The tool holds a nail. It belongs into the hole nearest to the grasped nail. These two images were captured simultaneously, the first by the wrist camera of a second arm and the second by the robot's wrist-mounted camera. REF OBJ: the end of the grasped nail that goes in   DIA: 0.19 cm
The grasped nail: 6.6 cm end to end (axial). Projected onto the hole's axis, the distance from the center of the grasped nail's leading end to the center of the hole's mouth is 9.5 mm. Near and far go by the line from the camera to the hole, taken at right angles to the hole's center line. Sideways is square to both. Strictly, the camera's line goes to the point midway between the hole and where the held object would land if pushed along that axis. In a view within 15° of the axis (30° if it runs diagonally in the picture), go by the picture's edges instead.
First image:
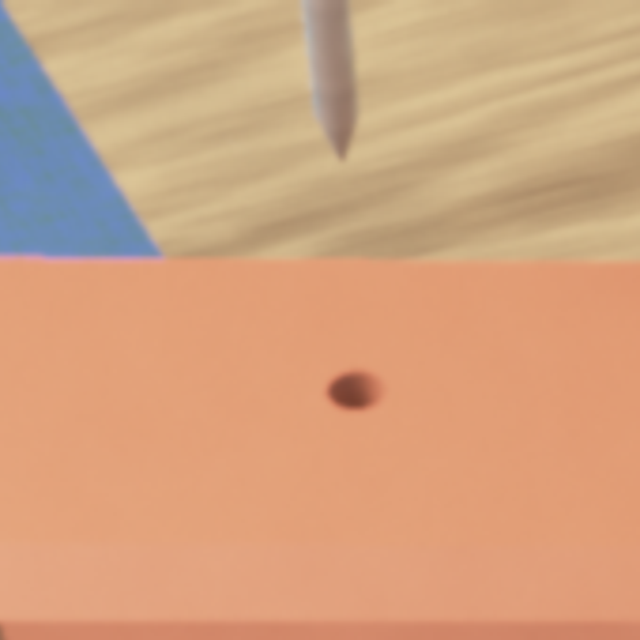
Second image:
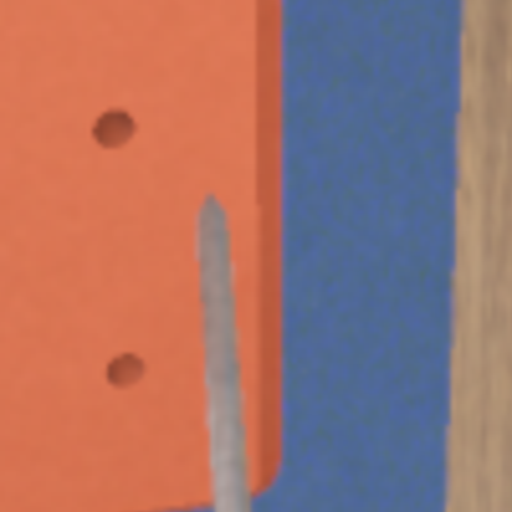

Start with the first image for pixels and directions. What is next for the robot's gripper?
Tilt the nail's back end 12° away from the viewer, pivoting on its leading end. Move the nail 1 mm to the left and 4 mm toward the viewer. Then slide it straight in.
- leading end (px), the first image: (342, 158)
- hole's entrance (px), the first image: (356, 390)
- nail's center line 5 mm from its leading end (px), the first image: (333, 72)
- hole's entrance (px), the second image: (114, 129)
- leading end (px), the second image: (210, 194)
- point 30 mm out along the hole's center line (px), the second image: (235, 388)
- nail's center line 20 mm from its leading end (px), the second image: (224, 390)
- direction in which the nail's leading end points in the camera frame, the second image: [-0.05, -0.70, 0.72]
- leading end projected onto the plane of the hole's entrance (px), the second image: (173, 121)
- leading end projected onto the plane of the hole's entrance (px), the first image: (361, 335)
